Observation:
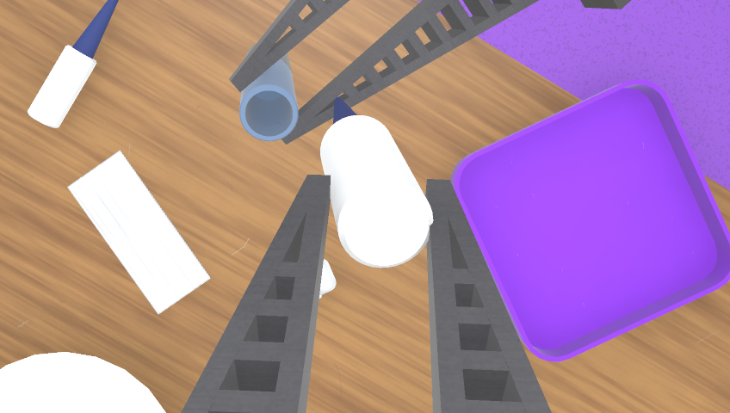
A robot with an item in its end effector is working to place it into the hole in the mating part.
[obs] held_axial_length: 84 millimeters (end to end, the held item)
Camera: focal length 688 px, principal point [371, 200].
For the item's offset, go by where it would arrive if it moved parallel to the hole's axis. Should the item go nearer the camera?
No

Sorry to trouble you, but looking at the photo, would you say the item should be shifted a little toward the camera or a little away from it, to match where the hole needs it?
away

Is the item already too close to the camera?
Yes

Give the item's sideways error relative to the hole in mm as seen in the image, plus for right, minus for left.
+20.4 mm

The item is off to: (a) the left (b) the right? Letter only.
b

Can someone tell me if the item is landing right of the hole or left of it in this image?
It's landing right of it.
